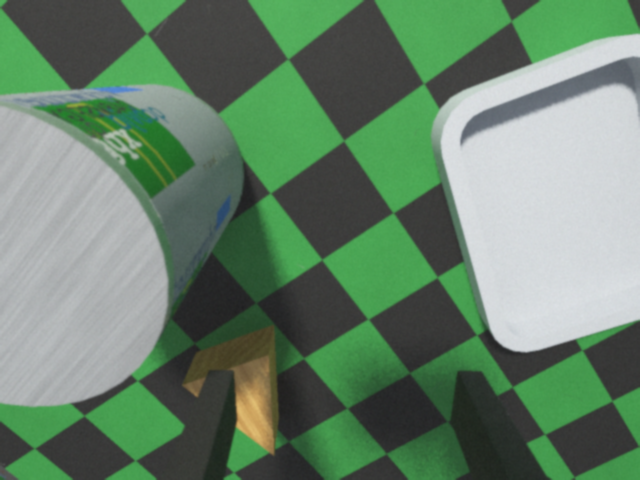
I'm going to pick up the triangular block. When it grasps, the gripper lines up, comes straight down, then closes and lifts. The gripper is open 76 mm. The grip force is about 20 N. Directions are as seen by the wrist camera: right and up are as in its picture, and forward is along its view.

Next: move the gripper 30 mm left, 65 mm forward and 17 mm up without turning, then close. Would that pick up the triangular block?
No

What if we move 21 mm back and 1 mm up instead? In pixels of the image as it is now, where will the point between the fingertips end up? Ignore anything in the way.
[348, 418]

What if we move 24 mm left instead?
[276, 396]
